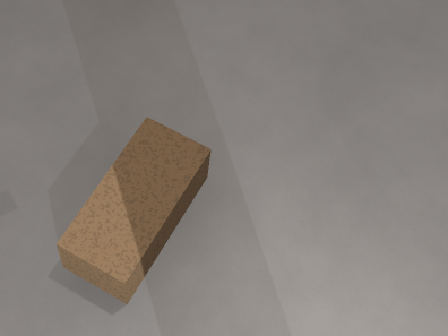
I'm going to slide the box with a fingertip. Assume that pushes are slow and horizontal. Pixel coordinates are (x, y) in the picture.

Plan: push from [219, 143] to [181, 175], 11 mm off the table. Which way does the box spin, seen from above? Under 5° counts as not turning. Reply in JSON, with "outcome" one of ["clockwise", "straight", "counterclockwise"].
{"outcome": "straight"}
